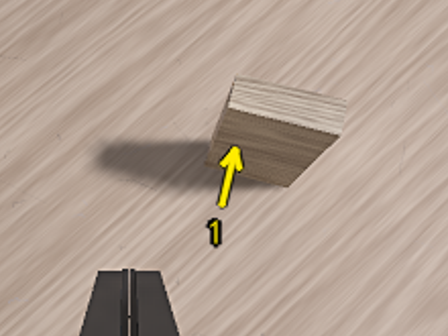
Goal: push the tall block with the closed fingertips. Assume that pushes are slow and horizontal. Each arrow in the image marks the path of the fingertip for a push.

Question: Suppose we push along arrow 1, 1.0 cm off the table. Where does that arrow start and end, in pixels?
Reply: From (222, 204) to (235, 150)

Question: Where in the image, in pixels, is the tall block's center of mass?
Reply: (265, 138)

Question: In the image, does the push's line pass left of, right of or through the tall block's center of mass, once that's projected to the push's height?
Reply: Left of it

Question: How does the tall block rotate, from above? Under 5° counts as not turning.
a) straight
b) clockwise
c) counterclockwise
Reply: b
